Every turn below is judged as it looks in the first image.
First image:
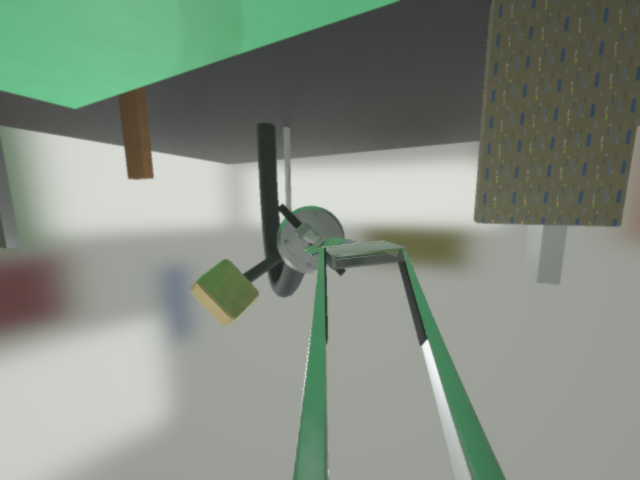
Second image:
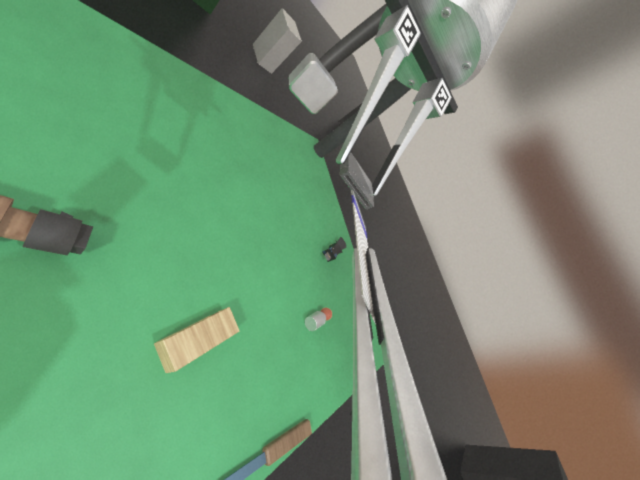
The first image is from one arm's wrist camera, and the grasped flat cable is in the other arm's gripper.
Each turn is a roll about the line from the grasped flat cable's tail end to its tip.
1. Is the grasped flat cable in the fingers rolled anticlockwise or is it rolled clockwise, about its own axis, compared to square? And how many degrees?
Clockwise, 22.8 degrees

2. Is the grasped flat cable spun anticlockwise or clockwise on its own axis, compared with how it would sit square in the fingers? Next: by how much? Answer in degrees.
Clockwise, 22.8 degrees
